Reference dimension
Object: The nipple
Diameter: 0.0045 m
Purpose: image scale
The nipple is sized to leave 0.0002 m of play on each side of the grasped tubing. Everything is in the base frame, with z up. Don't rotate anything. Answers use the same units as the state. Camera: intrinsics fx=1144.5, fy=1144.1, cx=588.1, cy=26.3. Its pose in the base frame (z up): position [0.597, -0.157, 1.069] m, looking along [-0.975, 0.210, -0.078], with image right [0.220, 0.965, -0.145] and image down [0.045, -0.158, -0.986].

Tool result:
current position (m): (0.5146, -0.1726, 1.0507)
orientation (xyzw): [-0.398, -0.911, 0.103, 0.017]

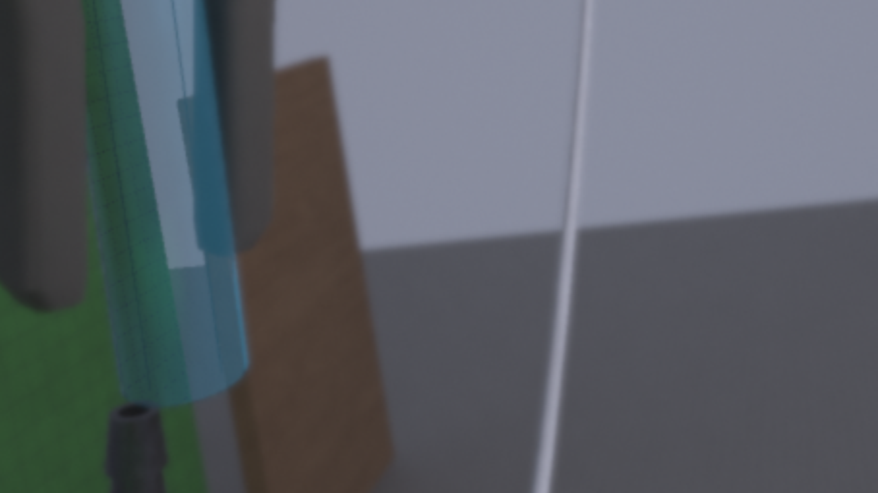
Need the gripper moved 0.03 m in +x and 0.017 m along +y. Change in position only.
(0.0300, 0.0170, 0.0000)

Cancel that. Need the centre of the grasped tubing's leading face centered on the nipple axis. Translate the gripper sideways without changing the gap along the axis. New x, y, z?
(0.5103, -0.1768, 1.0516)
